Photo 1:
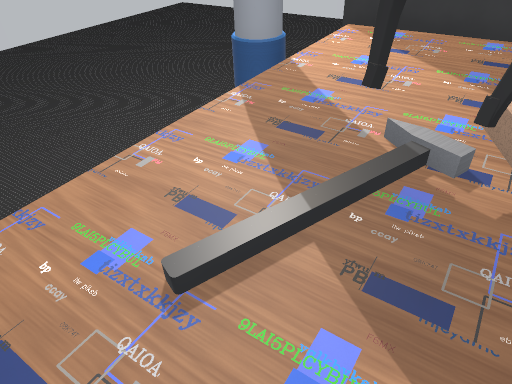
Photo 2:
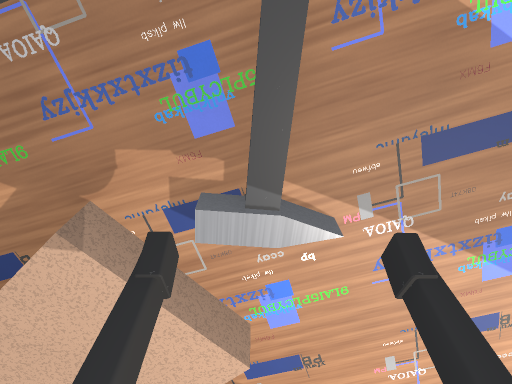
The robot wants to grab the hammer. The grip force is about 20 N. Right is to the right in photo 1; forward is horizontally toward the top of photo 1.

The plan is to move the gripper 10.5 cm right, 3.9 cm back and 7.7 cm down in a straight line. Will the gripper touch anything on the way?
Yes.
